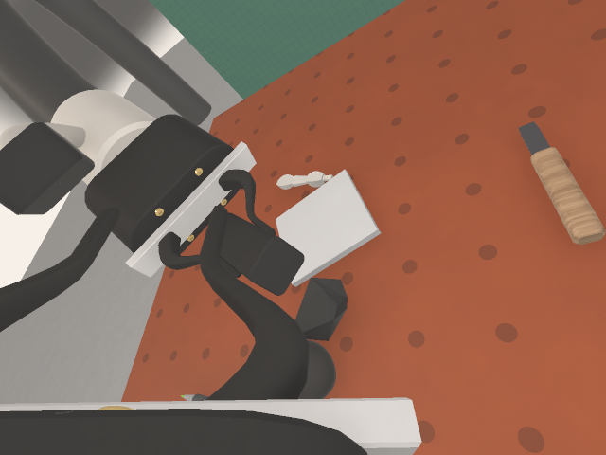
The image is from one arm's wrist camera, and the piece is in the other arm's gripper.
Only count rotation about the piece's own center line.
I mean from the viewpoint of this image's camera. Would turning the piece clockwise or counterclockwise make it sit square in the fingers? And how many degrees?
Clockwise, 9°
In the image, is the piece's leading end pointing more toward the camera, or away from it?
Toward
